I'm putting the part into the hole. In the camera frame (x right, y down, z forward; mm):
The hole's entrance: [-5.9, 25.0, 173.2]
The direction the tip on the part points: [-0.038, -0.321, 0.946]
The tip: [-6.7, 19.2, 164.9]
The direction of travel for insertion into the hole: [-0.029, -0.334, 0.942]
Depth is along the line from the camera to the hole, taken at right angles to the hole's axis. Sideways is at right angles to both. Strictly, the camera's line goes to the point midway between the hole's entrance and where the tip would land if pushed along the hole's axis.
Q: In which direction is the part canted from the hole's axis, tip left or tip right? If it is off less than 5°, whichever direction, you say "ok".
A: ok
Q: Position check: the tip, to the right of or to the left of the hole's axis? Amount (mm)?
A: left, 1.2 mm
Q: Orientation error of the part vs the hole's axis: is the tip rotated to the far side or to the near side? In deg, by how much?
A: far side, 1°
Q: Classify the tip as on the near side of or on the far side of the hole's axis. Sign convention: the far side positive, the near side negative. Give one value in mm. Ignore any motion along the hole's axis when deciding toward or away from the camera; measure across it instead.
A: -8.1
